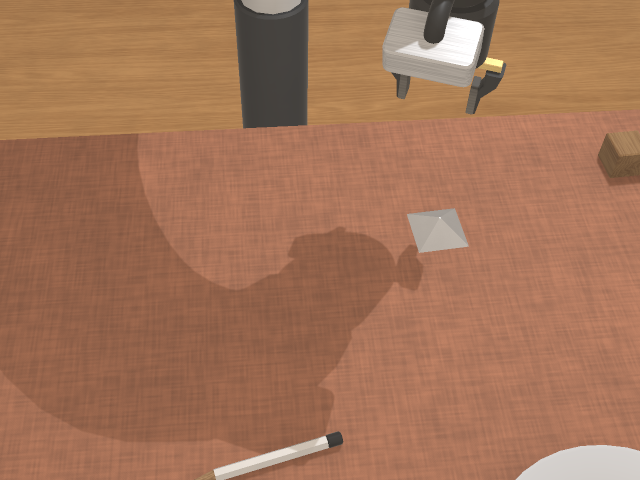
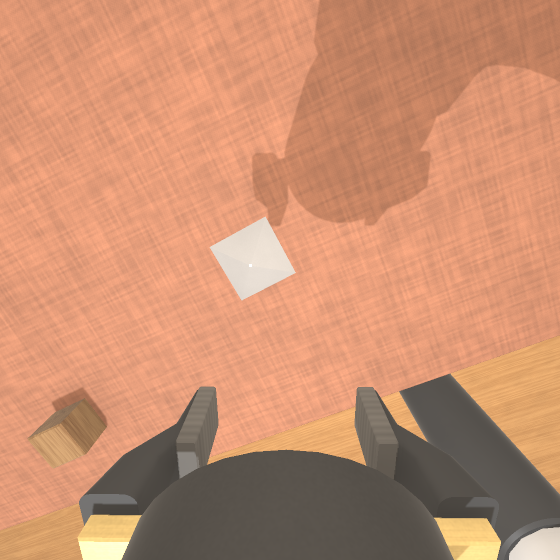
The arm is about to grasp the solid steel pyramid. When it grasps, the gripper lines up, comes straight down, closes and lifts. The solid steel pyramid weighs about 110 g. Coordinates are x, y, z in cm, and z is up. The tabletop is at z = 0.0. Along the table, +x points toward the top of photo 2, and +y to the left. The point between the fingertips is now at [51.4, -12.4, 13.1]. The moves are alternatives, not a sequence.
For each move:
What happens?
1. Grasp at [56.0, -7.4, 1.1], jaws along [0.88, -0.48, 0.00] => The fingers miss it, and close on air.
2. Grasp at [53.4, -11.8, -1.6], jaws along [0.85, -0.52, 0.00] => A finger hits the solid steel pyramid on the way in.
